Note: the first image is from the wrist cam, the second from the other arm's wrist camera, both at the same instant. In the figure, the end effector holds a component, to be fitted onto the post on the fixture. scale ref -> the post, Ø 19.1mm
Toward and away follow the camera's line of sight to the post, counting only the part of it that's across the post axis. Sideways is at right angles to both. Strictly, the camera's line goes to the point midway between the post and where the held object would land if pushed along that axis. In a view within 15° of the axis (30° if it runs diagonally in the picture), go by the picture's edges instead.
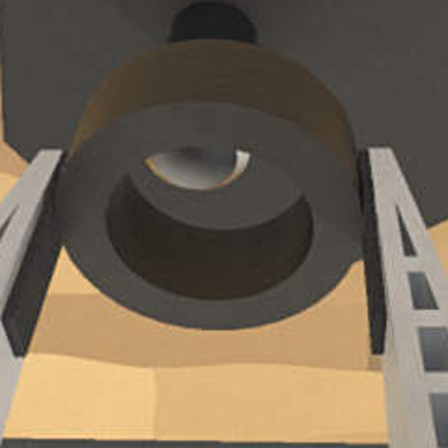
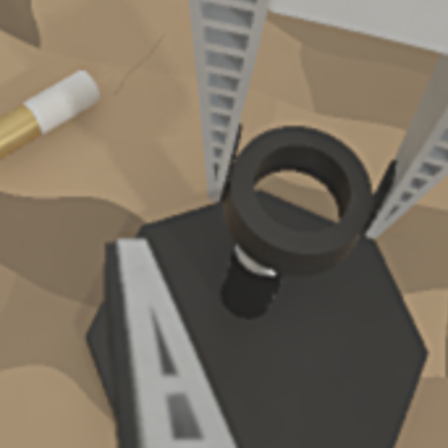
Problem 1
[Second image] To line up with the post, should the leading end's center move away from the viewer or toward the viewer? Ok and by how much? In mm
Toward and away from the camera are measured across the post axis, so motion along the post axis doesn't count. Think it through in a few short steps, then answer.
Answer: The second image: leading end at (292, 213), post at (265, 244)
The first image: leading end at (219, 160), post at (194, 155)
Let g be the gap along the axis, d the offset away from the second image's camera, and s the offset to the right in the second image
s ≈ 4.3 mm
In the second image it looks 12.2 mm out along the axis: 0.46 g + 0.89 d - 0.01 s = 12.2
In the first image it looks 0.2 mm out along the axis: 0.61 g - 0.79 d - 0.04 s = 0.2
Solving: g = 11.0 mm, d = 8.1 mm
Answer: 8.1 mm toward
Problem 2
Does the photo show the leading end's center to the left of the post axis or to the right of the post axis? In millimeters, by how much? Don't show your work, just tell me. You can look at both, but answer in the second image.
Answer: 4.3 mm right
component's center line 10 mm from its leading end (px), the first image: (213, 201)
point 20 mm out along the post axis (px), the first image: (181, 232)
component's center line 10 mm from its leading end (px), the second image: (298, 197)
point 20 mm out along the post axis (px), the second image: (276, 215)
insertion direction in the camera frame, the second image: [0.04, 0.40, 0.92]
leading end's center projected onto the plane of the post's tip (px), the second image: (286, 228)
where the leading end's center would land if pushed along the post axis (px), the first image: (223, 121)
